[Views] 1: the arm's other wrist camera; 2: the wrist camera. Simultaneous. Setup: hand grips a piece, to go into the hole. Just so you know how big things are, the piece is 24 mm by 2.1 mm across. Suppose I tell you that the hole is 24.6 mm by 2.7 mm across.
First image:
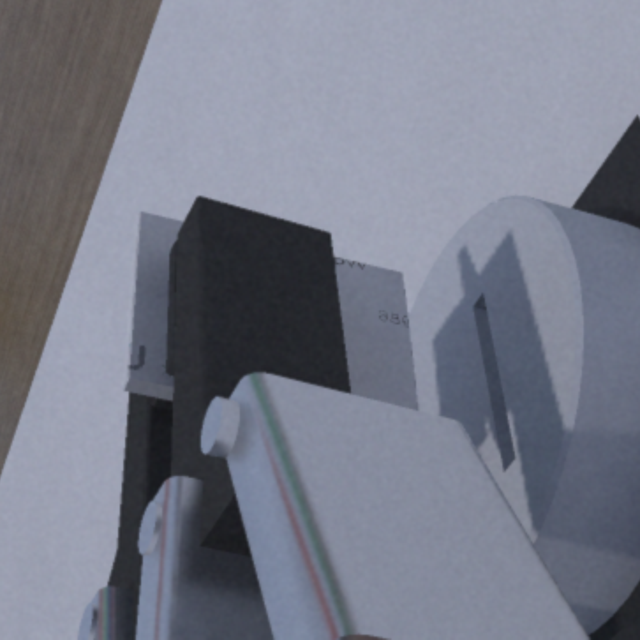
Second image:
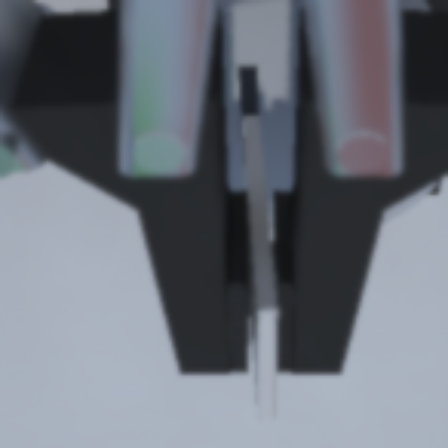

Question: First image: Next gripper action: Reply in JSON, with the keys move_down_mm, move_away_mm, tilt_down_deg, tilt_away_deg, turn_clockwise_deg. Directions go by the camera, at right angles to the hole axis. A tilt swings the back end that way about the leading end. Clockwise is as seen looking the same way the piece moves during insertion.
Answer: {"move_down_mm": 0.1, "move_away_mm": 0.0, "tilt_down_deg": -1, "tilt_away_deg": -2, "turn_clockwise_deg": -1}
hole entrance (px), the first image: (492,377)
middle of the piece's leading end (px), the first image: (409,356)
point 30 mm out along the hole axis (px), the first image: (244,318)
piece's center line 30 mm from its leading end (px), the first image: (149,300)
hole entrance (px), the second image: (250,130)
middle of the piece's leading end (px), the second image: (251,179)
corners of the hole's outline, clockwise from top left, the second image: (237,65), (257,65), (261,188), (244,188)
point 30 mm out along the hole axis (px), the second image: (255,287)
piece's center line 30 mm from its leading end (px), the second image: (265,357)
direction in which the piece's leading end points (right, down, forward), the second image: [-0.06, -0.85, 0.53]
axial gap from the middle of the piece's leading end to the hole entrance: 10 mm
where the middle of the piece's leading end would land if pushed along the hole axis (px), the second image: (250,131)
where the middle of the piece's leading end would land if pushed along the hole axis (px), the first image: (493,377)
